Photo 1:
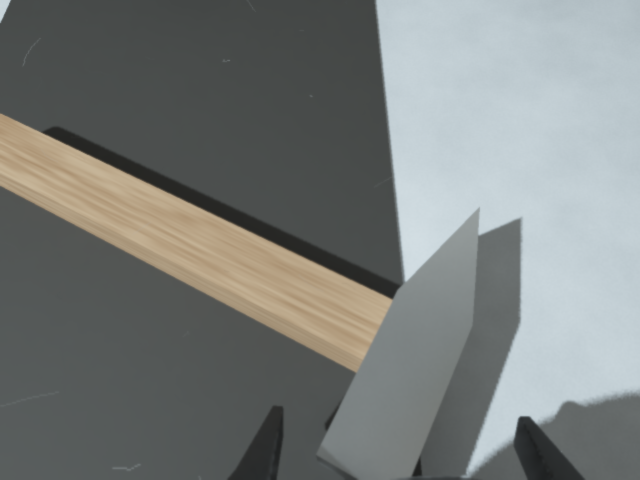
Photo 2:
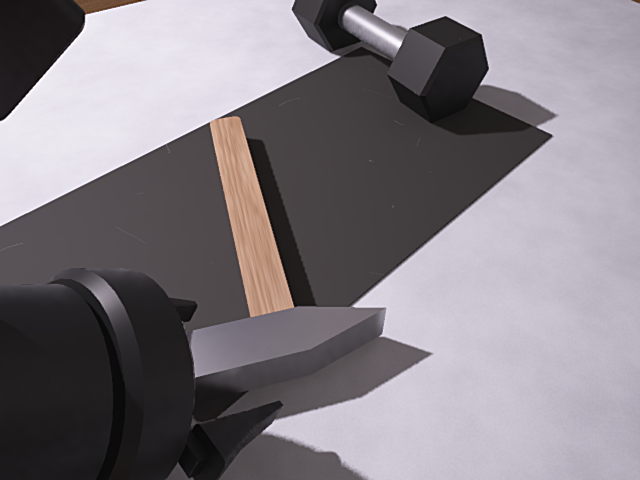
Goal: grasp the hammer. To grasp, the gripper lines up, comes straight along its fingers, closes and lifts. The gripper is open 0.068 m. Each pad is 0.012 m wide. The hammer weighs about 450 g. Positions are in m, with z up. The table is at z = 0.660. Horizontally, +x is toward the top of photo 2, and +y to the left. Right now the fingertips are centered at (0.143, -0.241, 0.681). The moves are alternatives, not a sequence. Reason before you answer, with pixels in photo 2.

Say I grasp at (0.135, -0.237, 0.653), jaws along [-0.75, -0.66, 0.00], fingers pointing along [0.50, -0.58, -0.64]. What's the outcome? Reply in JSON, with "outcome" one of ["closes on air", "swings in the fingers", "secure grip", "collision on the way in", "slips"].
Open fingertips: (193, 353) and (268, 448)
Their height above the table: -0.007 m
Way in: a finger hits the table at (240, 472).
Answer: {"outcome": "collision on the way in"}

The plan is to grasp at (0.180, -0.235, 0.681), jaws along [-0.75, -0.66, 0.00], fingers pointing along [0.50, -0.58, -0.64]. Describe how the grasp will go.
Open fingertips: (194, 258) and (266, 336)
Their height above the table: 0.021 m
Way in: a finger hits the hammer at (241, 349).
Answer: A finger hits the hammer on the way in.

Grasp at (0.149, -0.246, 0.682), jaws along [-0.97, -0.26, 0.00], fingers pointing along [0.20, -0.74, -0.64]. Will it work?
Open fingertips: (231, 290) and (253, 409)
Their height above the table: 0.022 m
Way in: clear.
The fingers overlap it by 0.013 m from their tips.
Width at the pads: 0.024 m
Once gripped, the pads press on it head-on.
Weight: about 450 g
Center of mass: (269, 329)
The pads can hold that.
Answer: Yes
